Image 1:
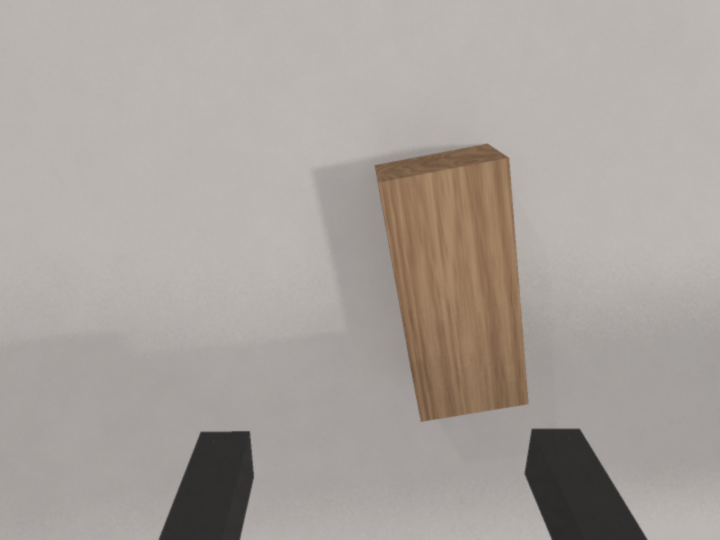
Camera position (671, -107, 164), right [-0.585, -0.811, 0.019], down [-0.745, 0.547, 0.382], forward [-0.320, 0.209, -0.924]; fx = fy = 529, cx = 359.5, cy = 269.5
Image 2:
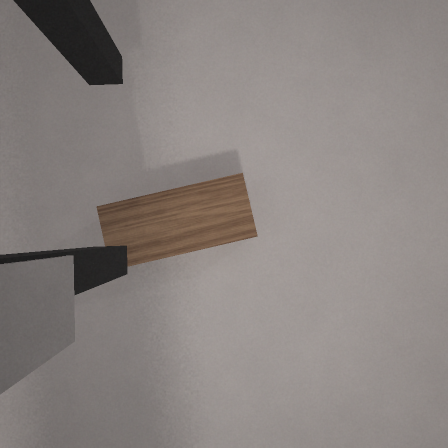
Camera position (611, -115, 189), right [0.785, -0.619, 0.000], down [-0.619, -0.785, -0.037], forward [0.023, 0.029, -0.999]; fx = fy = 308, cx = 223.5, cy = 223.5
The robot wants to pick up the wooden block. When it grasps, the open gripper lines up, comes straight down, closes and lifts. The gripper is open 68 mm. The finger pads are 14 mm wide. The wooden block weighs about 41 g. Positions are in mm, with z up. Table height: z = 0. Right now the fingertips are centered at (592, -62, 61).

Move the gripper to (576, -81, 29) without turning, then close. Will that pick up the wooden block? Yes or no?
No
